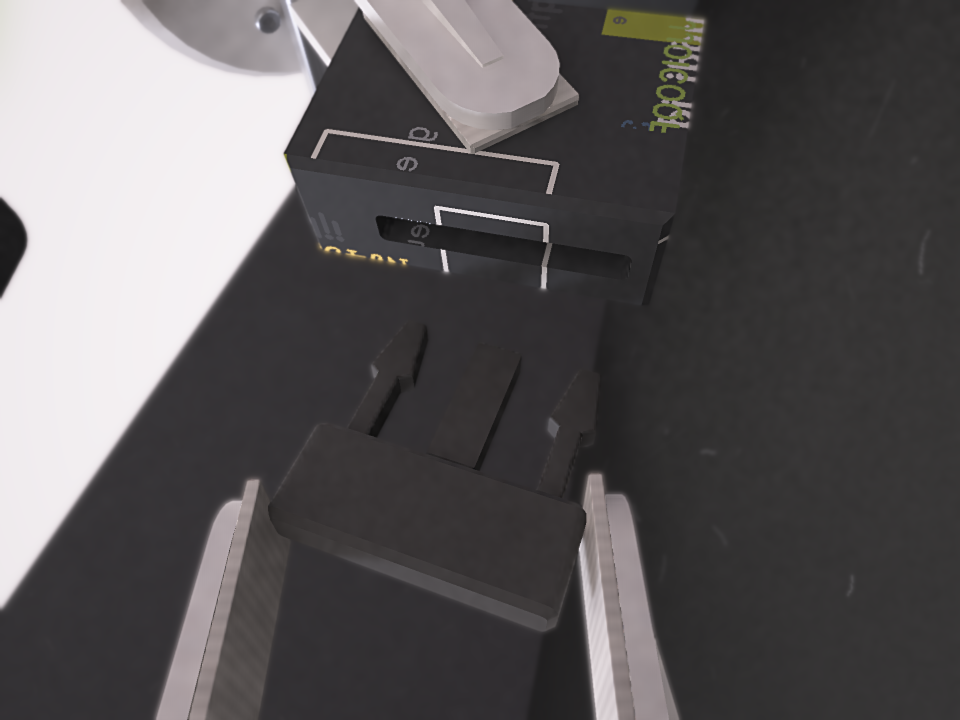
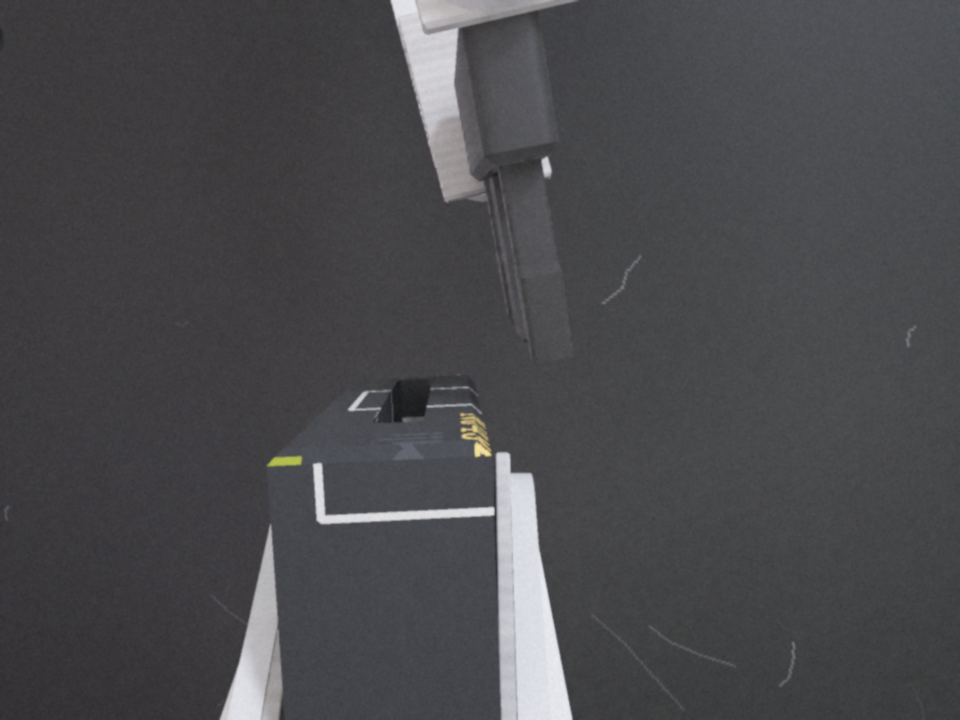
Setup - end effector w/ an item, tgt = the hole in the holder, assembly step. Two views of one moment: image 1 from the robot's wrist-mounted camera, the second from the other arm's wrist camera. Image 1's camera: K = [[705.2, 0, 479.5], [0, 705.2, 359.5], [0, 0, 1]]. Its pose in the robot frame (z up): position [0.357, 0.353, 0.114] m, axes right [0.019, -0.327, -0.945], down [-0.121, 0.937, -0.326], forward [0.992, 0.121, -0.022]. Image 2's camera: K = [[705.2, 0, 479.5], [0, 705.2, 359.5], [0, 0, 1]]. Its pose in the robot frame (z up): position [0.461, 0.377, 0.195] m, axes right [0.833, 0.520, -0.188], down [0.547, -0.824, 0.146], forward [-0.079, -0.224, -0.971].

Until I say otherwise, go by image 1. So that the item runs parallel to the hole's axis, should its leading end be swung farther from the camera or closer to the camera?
closer
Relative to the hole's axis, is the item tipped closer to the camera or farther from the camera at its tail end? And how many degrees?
7.5 degrees closer
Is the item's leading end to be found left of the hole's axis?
no
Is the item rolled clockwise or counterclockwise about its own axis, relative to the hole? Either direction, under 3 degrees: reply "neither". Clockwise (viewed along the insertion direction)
neither
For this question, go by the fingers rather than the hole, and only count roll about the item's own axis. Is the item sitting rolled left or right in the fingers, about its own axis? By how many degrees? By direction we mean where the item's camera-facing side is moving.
1.2 degrees right
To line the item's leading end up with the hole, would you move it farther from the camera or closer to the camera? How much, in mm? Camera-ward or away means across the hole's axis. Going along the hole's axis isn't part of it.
15.5 mm closer
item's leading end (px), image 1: (501, 354)
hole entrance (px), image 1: (500, 247)
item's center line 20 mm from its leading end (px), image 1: (449, 471)
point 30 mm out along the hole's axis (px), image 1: (436, 462)
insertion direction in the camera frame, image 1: [0.24, -0.85, 0.46]
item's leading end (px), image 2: (536, 336)
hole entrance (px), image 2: (408, 396)
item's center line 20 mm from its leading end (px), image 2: (507, 170)
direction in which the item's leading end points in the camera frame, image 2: [0.18, 0.96, 0.21]
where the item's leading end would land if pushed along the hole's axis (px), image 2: (537, 389)
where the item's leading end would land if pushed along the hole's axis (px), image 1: (511, 316)
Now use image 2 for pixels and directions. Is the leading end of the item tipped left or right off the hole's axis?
right
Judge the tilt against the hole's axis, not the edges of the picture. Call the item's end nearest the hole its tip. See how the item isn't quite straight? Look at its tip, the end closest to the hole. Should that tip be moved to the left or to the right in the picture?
Left
